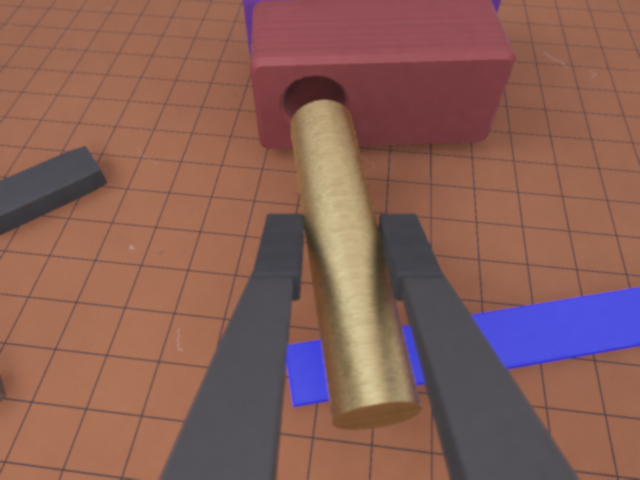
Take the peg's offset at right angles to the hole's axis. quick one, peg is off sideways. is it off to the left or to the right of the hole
to the right
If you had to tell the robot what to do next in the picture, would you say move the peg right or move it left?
I'd say move it left.
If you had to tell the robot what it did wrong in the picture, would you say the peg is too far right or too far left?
I'd say it's too far right.
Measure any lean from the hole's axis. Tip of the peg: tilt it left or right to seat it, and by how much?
Right by 5°
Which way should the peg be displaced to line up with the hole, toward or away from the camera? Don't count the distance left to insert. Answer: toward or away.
away
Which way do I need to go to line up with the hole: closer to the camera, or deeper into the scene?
Deeper into the scene.
